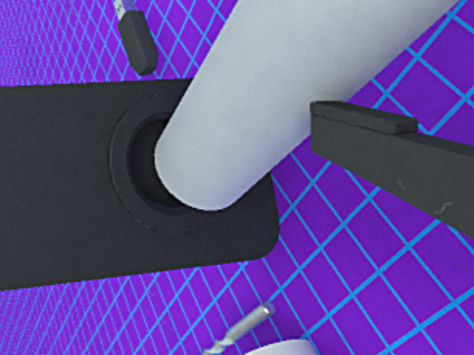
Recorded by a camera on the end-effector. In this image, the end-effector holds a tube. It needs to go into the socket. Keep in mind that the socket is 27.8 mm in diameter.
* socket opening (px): [172, 162]
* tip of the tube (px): [199, 164]
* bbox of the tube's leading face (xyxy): [154, 123, 245, 210]
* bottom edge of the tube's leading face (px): [204, 209]
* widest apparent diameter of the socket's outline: 92 px
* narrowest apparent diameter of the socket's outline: 77 px
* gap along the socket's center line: 13.3 mm
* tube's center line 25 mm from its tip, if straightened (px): [256, 171]
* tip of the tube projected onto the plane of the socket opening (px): [175, 162]

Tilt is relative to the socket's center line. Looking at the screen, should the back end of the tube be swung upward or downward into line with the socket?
downward

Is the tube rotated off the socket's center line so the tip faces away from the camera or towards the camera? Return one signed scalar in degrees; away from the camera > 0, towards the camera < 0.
+16.0

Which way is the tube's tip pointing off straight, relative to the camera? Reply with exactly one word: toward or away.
away
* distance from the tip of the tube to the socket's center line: 1.0 mm
